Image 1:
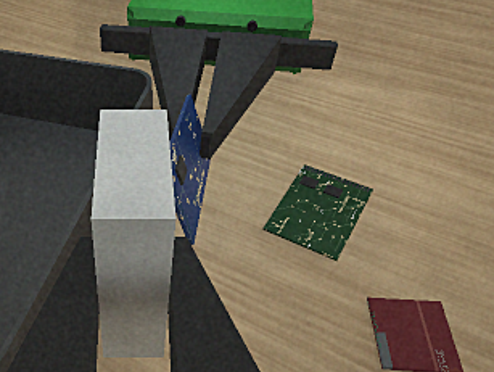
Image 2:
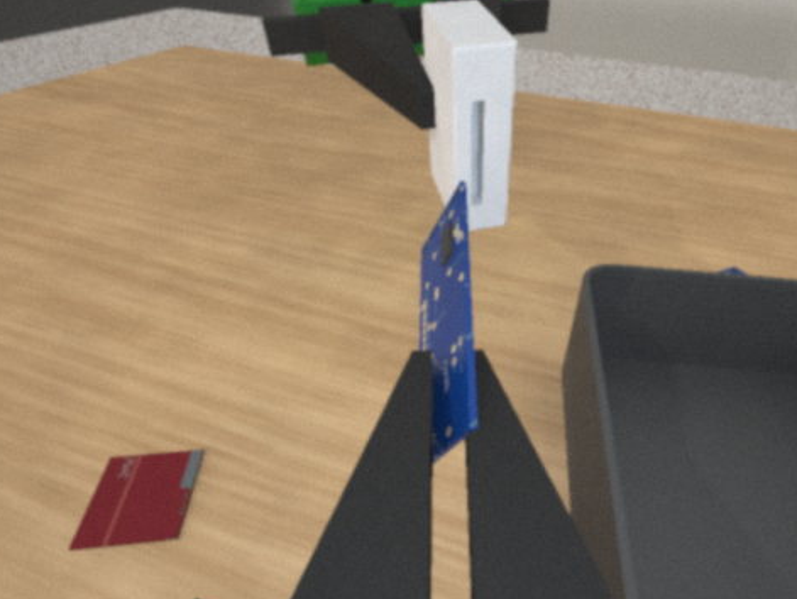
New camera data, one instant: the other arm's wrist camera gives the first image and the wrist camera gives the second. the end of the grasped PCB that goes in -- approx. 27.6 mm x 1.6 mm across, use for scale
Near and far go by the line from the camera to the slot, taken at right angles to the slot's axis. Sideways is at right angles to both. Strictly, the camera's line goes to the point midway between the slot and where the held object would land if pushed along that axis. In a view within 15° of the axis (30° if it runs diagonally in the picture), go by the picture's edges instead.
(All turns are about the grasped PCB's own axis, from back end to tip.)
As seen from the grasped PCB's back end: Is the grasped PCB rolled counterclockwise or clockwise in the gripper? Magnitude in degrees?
clockwise, 24°

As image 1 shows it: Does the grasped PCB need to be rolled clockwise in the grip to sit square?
yes
